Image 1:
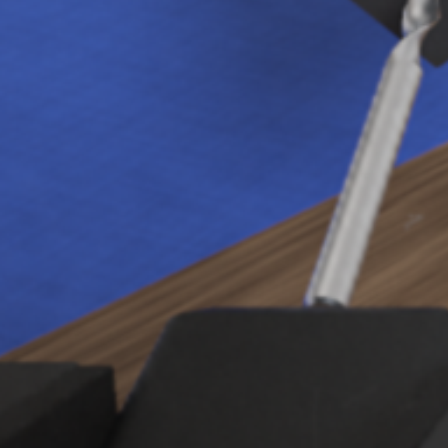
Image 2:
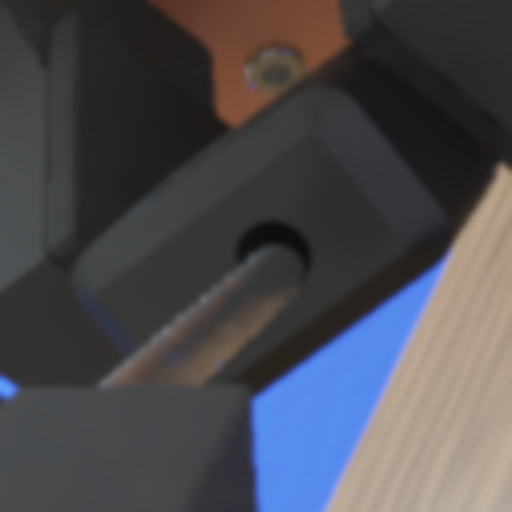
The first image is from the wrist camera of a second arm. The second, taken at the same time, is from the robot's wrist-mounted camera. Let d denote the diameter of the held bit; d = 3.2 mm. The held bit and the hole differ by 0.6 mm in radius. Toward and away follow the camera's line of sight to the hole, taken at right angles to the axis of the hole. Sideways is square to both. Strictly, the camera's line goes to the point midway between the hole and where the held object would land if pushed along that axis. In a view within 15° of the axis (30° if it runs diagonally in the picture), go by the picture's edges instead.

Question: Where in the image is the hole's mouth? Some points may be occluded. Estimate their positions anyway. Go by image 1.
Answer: (323, 347)
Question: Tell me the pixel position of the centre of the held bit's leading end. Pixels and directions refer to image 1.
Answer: (324, 312)
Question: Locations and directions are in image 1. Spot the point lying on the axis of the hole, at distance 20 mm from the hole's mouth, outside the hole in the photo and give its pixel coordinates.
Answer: (404, 149)
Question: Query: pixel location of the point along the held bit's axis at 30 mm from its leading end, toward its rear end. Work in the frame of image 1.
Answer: (416, 32)
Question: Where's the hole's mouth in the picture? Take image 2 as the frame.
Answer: (273, 257)
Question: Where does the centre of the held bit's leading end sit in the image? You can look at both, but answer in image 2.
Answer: (278, 272)
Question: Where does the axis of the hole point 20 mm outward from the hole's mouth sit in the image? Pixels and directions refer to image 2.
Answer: (151, 398)
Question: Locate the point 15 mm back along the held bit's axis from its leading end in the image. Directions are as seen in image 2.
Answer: (184, 355)
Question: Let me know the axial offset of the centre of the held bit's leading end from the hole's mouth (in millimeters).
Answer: 3.4 mm
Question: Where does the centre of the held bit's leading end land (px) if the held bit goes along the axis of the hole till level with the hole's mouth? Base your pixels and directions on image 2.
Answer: (296, 251)
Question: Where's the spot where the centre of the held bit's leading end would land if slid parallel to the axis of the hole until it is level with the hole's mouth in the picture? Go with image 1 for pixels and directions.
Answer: (308, 351)
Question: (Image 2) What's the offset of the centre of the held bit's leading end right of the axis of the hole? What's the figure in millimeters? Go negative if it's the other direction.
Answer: +1.3
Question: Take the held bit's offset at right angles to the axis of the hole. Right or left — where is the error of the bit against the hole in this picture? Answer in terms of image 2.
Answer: Right
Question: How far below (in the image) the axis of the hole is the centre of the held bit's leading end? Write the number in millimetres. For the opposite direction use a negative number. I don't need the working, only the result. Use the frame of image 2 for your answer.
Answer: -0.3
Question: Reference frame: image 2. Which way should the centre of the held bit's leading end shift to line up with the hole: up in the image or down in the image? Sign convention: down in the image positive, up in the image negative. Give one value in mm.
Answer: +0.3
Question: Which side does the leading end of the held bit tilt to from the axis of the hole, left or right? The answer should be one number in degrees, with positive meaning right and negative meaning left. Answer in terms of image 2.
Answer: +1
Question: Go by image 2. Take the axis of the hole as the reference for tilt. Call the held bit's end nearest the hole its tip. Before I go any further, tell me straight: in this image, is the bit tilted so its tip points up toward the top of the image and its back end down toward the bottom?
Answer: No
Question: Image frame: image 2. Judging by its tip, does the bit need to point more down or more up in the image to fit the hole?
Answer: up
